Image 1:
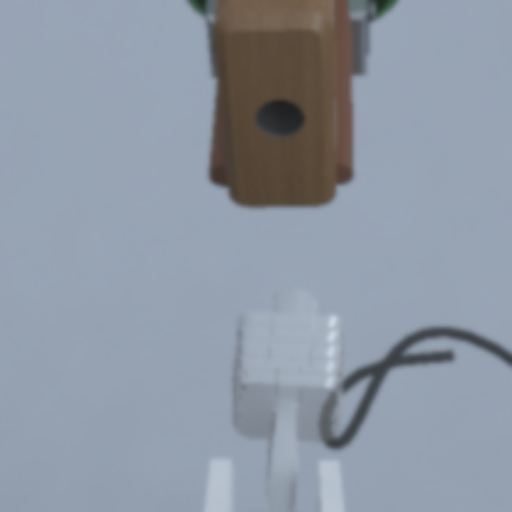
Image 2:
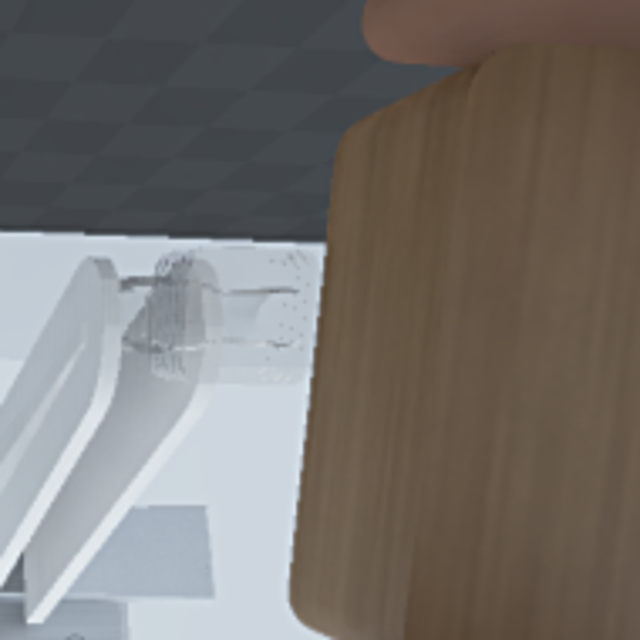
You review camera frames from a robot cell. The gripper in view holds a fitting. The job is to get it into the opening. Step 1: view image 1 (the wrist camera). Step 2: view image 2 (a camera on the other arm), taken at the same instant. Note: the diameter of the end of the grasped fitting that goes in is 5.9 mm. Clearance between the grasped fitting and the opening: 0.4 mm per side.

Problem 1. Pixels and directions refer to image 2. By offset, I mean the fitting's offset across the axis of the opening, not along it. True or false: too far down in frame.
False
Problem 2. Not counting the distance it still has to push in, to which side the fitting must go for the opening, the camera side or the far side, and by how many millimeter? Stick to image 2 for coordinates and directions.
To the camera side, 3.7 mm.
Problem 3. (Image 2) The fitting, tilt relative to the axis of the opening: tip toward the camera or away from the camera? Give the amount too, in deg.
1° away
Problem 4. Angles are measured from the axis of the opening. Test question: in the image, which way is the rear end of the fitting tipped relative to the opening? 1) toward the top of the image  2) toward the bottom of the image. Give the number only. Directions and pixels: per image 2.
1
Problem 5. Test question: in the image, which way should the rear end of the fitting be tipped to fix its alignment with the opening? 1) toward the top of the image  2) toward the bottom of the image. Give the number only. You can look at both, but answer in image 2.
2
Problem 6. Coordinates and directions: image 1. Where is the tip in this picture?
x=294, y=300
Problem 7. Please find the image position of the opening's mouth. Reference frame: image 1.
x=280, y=118
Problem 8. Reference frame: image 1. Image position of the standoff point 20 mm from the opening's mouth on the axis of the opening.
x=276, y=213
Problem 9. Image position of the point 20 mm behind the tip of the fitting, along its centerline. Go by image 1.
x=285, y=425
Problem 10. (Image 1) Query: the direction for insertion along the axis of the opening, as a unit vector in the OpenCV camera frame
[0.03, -0.70, 0.72]
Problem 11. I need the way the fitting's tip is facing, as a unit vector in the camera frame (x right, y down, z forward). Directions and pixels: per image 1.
[0.07, -0.76, 0.65]
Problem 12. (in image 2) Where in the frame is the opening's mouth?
x=417, y=398
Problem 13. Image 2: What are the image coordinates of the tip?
x=284, y=318
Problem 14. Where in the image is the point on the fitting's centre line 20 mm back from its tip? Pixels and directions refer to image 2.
x=201, y=316
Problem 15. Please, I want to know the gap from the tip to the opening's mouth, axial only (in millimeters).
28.6
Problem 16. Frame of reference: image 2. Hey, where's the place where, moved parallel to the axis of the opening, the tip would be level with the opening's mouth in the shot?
x=462, y=285
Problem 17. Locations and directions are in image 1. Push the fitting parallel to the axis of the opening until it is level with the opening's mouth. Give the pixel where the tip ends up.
x=297, y=161
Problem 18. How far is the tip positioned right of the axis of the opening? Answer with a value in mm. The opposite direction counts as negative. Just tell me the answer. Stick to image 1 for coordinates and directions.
+2.8
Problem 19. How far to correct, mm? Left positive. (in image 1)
2.8 mm
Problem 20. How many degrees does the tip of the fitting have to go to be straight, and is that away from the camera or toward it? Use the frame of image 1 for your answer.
5°, away from the camera
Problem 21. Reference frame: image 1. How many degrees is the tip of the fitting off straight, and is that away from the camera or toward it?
5°, toward the camera
